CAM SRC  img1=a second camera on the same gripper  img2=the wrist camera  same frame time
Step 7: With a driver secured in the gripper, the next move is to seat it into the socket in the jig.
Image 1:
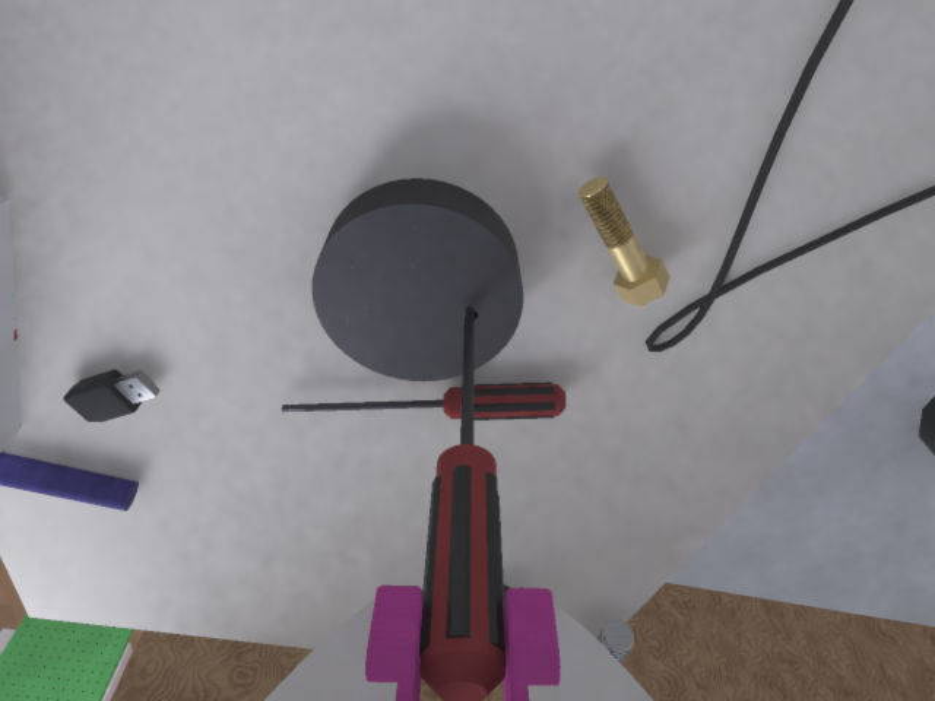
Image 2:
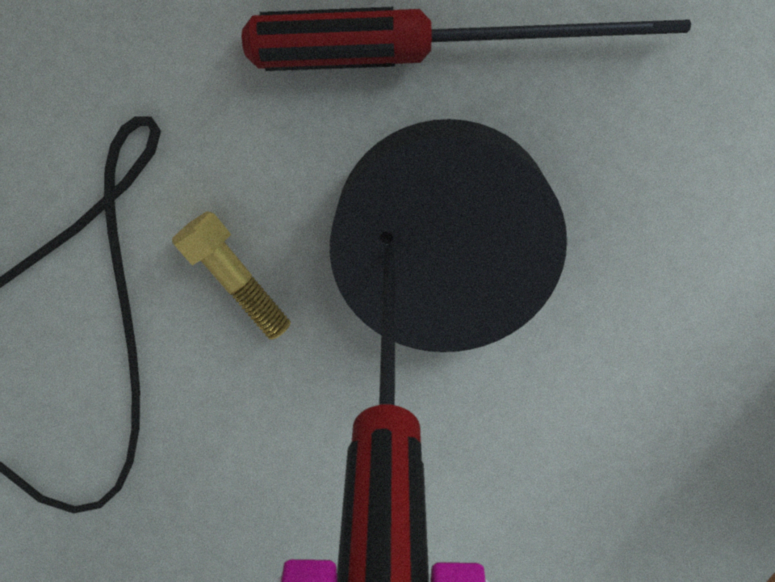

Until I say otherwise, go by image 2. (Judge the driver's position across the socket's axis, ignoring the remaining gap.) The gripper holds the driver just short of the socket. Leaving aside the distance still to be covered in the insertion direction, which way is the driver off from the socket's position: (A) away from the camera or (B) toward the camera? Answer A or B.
A

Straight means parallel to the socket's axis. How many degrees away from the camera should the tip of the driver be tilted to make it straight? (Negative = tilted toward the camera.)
5°

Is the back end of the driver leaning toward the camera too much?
No

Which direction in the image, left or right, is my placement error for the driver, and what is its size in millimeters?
Right, 1.3 mm

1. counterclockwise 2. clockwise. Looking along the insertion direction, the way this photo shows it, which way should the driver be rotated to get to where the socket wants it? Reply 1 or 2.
1

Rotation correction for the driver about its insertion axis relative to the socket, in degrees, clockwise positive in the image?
-16
